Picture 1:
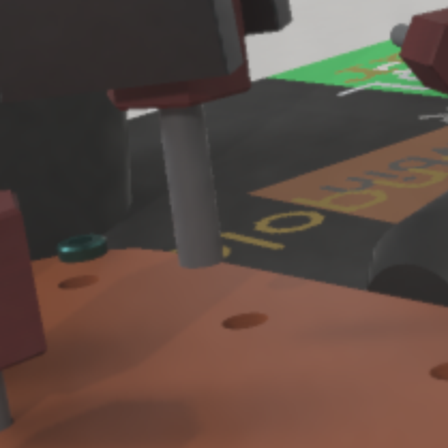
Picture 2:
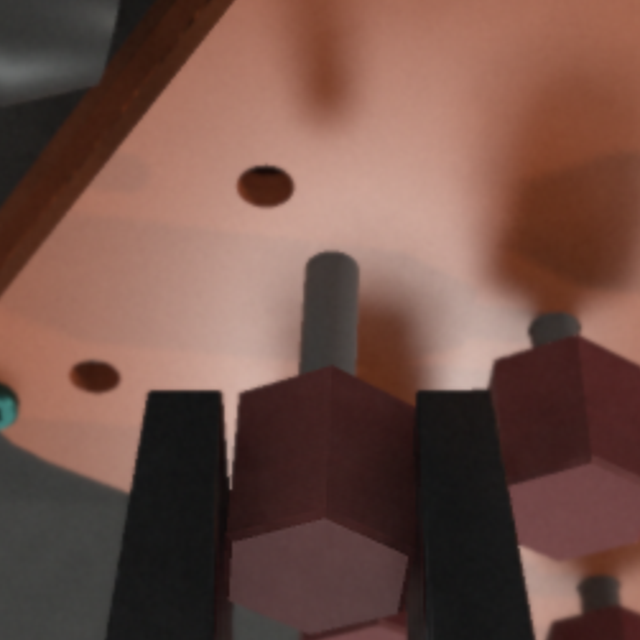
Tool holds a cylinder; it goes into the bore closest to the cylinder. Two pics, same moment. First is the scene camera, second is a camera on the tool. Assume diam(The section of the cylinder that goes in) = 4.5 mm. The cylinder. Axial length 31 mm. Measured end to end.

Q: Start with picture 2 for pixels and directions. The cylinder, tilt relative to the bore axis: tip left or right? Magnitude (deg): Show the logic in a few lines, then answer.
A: Tip at x=332, y=270
30 mm back along its center line: x=317, y=562
If it were straight, that would be at x=334, y=569
The difference has a component of 17.5 px left
At about 13.74 px/mm, that's 17.5 / 13.74 = 1.3 mm
Its back end leans asin(1.3 / 30) = 2° that way, so its tip points right
Answer: Right, 2 deg

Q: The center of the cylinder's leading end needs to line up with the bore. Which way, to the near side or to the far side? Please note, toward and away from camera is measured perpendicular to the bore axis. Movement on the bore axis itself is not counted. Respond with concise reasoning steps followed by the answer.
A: Picture 2: tip at x=332, y=270, bore at x=265, y=186
Picture 1: tip at x=201, y=262, bore at x=244, y=320
Let g be the gap along the axis, d the offset away from picture 2's camera, and s the offset to the right in picture 2
s ≈ 5.6 mm
In picture 2 it looks 6.7 mm out along the axis: 0.69 g + 0.73 d - 0.02 s = 6.7
In picture 1 it looks -3.3 mm across the axis (right is positive): -0.94 d - 0.33 s = -3.3
Solving: g = 8.2 mm, d = 1.5 mm
Answer: Near side

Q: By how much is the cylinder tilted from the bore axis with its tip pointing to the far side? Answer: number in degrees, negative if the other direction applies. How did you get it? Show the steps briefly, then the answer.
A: Tip at x=332, y=270
30 mm back along its center line: x=317, y=562
If it were straight, that would be at x=334, y=569
The difference has a component of 6.1 px to the near side
At about 7.81 px/mm, that's 6.1 / 7.81 = 0.8 mm
Its back end leans asin(0.8 / 30) = 2° that way, so its tip points to the far side
Answer: +2
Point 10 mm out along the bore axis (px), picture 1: x=228, y=228
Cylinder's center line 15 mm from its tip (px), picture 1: x=181, y=116
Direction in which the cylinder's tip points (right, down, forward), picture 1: [0.14, 0.98, 0.11]
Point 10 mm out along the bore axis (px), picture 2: x=263, y=272
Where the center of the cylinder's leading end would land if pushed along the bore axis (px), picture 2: x=331, y=200
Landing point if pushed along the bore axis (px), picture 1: x=215, y=340

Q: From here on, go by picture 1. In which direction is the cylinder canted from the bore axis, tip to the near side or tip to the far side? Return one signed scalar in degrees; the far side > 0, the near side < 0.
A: -2

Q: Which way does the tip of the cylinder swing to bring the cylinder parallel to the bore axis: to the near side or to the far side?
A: Far side

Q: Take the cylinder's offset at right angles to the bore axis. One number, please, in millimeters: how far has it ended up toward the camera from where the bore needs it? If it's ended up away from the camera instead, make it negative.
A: +4.8 mm

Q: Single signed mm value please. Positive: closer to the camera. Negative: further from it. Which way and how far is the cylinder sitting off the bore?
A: 4.8
